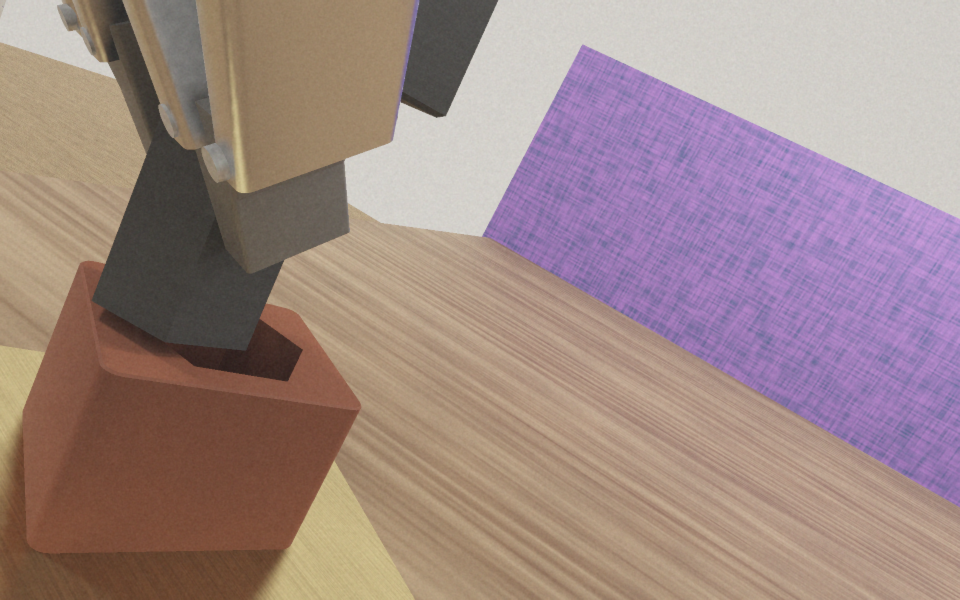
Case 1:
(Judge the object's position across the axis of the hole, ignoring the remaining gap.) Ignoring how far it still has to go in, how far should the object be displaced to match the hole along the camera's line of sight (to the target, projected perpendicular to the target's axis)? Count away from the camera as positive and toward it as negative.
+3.8 mm
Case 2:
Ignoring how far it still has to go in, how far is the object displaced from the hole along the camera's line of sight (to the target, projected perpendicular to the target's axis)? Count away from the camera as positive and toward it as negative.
-3.8 mm
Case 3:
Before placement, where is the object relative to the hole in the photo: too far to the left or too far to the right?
It's too far to the left.
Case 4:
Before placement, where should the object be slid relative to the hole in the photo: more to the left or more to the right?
It should be slid more to the right.
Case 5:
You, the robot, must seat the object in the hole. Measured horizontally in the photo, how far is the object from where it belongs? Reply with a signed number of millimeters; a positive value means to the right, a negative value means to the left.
-8.9 mm
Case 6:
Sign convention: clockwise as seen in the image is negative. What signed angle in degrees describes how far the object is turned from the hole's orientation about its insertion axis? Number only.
11
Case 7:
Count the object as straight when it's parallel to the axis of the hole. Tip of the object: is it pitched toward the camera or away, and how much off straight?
Toward, 3°
